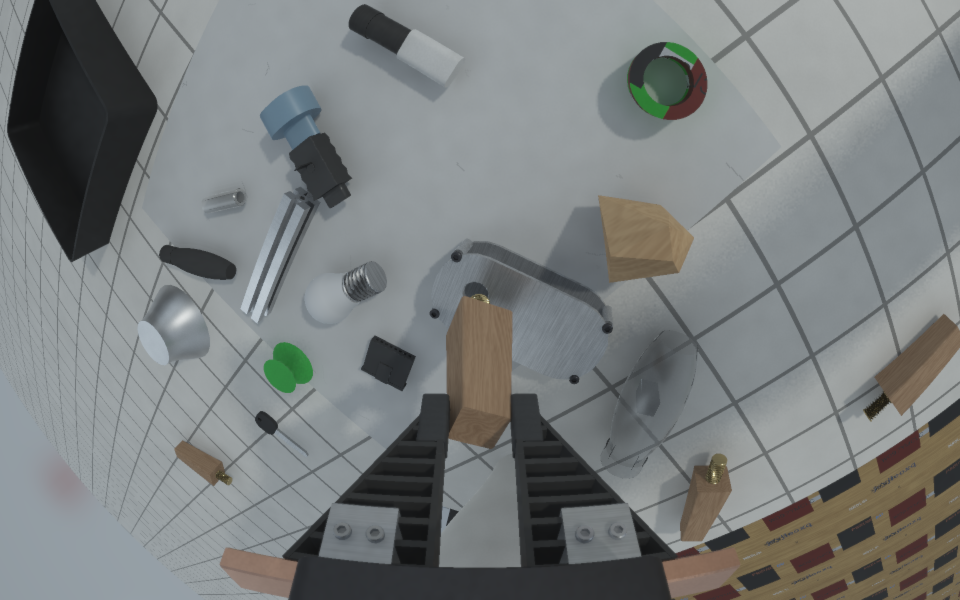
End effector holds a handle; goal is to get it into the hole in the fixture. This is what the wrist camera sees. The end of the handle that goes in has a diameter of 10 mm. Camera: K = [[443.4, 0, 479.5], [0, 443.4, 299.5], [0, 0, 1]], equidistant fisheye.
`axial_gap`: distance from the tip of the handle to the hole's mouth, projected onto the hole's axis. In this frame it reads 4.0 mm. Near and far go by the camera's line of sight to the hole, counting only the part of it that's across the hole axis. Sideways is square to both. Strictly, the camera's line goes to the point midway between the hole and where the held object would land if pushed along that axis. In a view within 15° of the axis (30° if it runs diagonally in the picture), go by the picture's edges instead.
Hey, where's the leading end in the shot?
(478, 303)
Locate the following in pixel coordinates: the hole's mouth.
(475, 294)
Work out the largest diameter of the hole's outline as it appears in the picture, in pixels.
25 px
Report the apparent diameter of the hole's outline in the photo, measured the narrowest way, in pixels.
22 px
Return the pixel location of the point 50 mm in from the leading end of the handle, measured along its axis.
(478, 377)
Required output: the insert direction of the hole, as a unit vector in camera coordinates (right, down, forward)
[0.25, -0.44, 0.86]
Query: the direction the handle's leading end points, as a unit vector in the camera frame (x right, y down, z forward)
[0.00, -0.52, 0.86]
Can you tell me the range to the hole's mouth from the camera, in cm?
20.0 cm
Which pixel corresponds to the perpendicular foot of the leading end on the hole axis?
(473, 297)
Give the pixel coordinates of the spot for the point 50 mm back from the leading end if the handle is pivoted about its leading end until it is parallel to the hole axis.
(442, 366)
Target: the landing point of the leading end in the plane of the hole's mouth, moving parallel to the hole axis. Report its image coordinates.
(481, 299)
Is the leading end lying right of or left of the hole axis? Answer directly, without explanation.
Right
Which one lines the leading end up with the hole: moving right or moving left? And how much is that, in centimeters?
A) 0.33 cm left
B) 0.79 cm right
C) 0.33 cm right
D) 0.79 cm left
A
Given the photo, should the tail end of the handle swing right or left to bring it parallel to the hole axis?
Left
